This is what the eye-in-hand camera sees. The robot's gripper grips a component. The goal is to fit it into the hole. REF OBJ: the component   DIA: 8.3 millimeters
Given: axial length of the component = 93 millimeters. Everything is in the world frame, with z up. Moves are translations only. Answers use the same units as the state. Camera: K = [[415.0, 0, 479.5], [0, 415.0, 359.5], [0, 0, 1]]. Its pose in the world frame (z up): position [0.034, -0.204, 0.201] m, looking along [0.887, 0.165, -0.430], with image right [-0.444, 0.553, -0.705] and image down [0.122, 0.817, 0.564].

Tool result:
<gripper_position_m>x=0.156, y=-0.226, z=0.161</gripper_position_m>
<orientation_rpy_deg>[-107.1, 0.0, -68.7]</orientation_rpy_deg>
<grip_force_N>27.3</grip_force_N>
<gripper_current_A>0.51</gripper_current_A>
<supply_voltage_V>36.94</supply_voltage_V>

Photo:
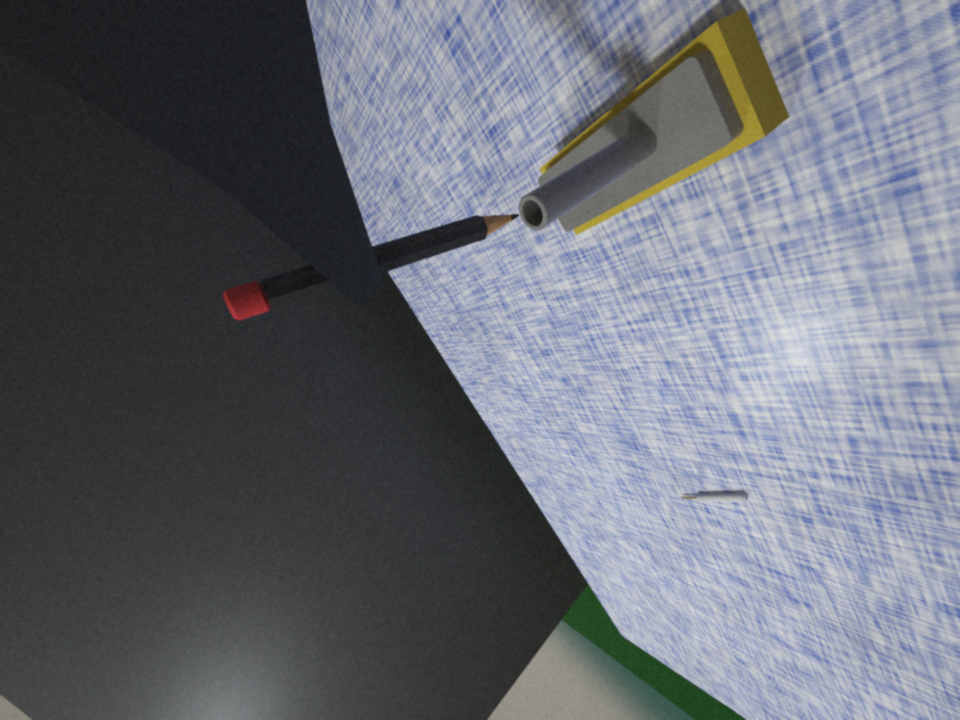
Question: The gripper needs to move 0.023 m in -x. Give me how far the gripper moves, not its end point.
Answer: x=-0.023, y=0.000, z=0.000
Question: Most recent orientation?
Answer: [-107.1, 0.0, -68.7]
